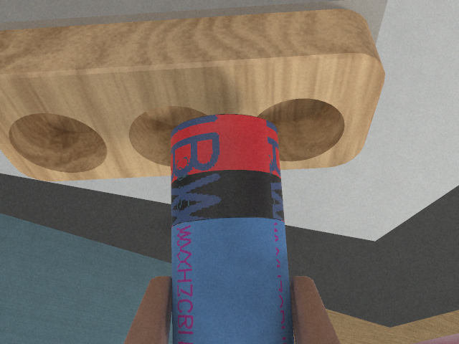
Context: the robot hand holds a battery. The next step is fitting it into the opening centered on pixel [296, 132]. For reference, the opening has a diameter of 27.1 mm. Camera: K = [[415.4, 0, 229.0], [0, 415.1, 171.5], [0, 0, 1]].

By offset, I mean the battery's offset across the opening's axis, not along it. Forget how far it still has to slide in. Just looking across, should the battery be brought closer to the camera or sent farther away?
farther away
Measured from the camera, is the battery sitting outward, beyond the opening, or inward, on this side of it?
Inward
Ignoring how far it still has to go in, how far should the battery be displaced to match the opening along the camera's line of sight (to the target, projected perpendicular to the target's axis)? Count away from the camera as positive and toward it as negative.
+15.1 mm
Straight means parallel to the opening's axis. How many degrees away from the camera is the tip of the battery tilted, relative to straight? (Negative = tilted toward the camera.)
-21°
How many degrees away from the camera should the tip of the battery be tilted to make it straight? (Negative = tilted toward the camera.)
21°
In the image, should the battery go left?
No
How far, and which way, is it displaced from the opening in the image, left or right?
19.0 mm left
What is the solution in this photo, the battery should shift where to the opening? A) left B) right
B
